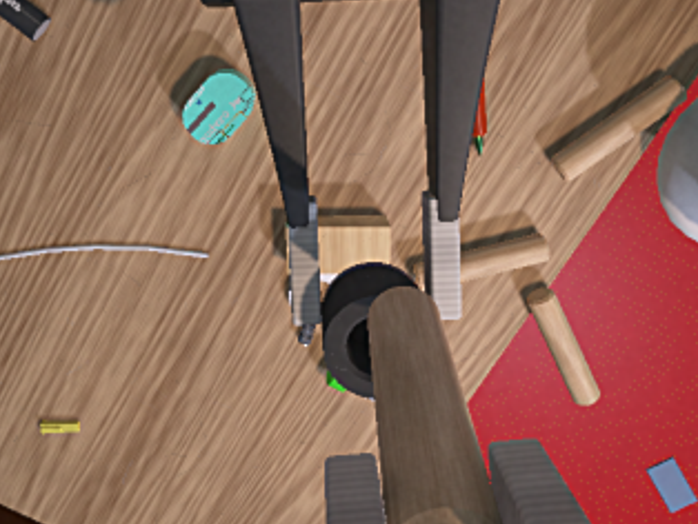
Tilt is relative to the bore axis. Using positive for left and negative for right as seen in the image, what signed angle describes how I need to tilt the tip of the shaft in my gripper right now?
2°
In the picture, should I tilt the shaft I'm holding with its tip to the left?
Yes
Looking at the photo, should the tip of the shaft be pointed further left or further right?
It should be pointed further left.
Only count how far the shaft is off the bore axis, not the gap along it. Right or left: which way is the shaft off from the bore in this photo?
It's off to the right.
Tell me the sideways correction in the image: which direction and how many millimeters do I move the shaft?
Left, 8 mm
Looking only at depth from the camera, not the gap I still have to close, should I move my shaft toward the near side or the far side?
Toward the far side.
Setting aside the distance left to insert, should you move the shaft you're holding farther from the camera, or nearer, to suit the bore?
Farther
